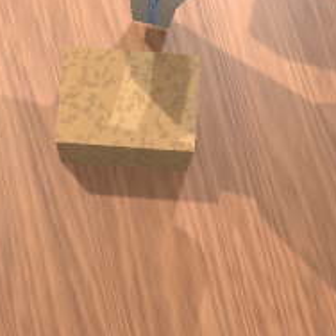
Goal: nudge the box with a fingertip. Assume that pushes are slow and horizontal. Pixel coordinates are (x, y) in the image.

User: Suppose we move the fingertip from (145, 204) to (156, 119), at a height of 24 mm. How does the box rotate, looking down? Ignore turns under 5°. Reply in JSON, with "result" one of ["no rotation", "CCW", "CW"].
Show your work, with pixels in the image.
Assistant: In the image, it goes mostly up.
The center of mass is at (127, 110). Projected to the push's height, it's at (128, 102).
The push's line passes right of the center of mass.
Pushing up, right of the center of mass, turns it counterclockwise.
Answer: {"result": "CCW"}
